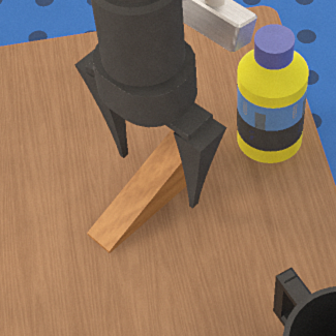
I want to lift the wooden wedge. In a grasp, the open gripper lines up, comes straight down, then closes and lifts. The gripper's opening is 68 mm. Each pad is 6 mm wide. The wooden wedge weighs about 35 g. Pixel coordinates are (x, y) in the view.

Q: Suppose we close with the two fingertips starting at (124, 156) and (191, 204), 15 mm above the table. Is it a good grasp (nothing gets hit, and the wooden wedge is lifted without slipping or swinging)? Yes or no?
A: Yes
